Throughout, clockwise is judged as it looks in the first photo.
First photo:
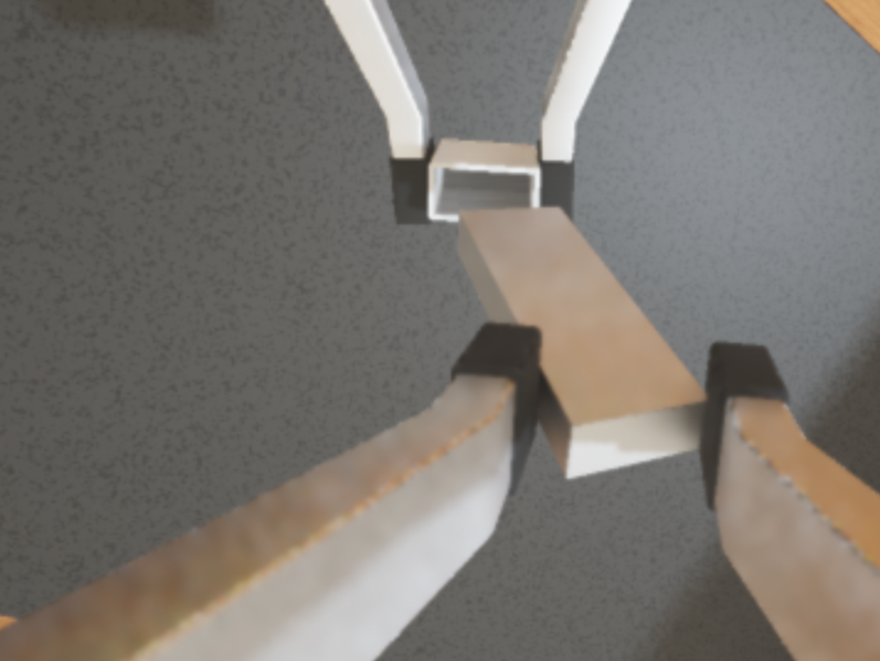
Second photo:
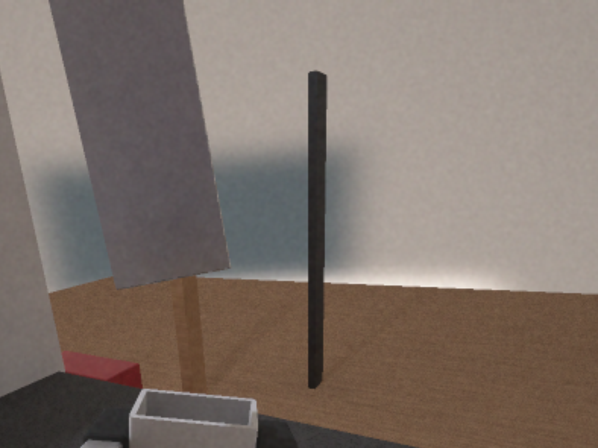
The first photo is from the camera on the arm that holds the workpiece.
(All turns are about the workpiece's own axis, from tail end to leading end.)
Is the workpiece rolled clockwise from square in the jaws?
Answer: Yes
